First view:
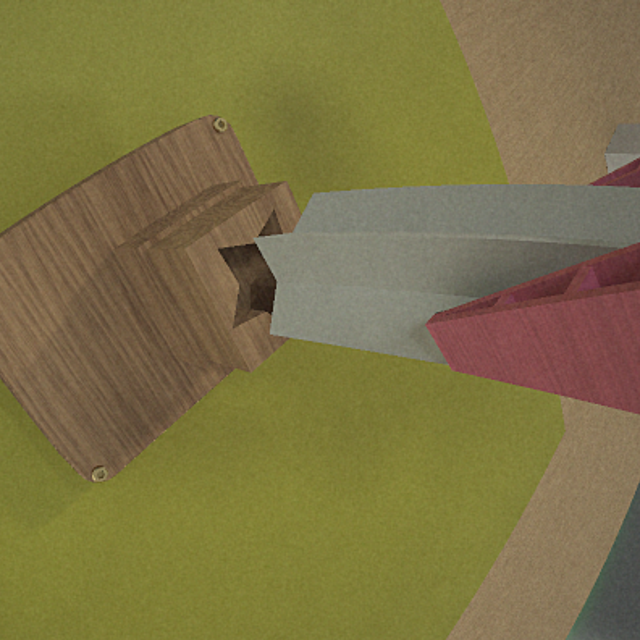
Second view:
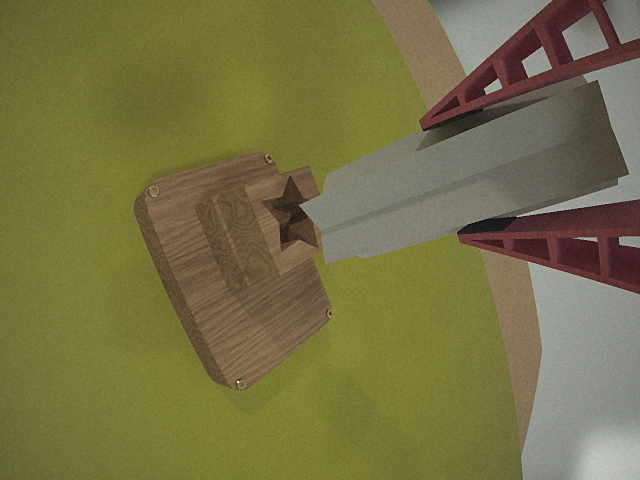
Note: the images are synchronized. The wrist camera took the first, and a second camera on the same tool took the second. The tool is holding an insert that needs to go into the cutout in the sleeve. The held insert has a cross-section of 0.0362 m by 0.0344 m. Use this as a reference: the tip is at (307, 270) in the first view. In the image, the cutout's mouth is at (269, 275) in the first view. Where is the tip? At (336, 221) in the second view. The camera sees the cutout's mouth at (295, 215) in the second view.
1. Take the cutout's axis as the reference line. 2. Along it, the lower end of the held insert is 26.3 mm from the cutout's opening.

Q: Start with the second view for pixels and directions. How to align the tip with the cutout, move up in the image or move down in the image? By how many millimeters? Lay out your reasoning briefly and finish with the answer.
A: Tip at (336, 221), cutout at (295, 215)
Gap along the axis ≈ 26.3 mm
Pushed straight in, it lands at (291, 234)
Its miss has a component of 16.4 px down in the image
Scale that way ≈ 2.28 px/mm
Offset = 16.4 / 2.28 = 7.2 mm
Final answer: up, 7.2 mm
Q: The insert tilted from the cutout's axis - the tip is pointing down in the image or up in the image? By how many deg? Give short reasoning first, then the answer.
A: Tip at (336, 221)
50 mm back along its center line: (458, 176)
If it were straight, that would be at (461, 187)
The difference has a component of 11.5 px up in the image
At about 3.36 px/mm, that's 11.5 / 3.36 = 3.4 mm
Its rear end leans asin(3.4 / 50) = 4° that way, so its tip points down in the image
Final answer: down, 4 degrees
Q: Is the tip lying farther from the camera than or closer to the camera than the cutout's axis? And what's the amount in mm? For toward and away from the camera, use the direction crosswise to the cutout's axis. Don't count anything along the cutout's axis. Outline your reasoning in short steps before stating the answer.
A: The second view: tip at (336, 221), cutout at (295, 215)
The first view: tip at (307, 270), cutout at (269, 275)
Let g be the gap along the axis, d the offset away from the second view's camera, and s the offset downward in the second view
s ≈ 7.2 mm
In the second view it looks 13.9 mm out along the axis: 0.7 g + 0.72 d - 0.02 s = 13.9
In the first view it looks -1.7 mm across the axis (down is positive): 0.88 d + 0.48 s = -1.7
Solving: g = 26.1 mm, d = -5.9 mm
Final answer: closer, 5.9 mm
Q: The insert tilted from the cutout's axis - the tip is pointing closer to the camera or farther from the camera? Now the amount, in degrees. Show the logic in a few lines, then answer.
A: Tip at (336, 221)
50 mm back along its center line: (458, 176)
If it were straight, that would be at (461, 187)
The difference has a component of 1.1 px farther from the camera
At about 0.97 px/mm, that's 1.1 / 0.97 = 1.1 mm
Its rear end leans asin(1.1 / 50) = 1° that way, so its tip points closer to the camera
Final answer: closer, 1 degree
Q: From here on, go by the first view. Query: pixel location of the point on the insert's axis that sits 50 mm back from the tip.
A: (503, 284)
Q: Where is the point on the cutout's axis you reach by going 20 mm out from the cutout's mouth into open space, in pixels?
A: (316, 278)
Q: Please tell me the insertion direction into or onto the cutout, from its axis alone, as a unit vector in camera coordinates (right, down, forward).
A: [-0.64, -0.20, 0.75]
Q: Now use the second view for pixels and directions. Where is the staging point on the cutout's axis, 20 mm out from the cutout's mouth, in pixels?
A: (328, 204)
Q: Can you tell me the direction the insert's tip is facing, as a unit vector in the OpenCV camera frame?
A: [-0.70, 0.24, 0.67]
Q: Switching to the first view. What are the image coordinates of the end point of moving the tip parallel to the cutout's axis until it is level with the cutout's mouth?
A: (243, 267)
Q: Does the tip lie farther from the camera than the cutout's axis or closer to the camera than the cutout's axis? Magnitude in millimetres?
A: closer, 9.1 mm
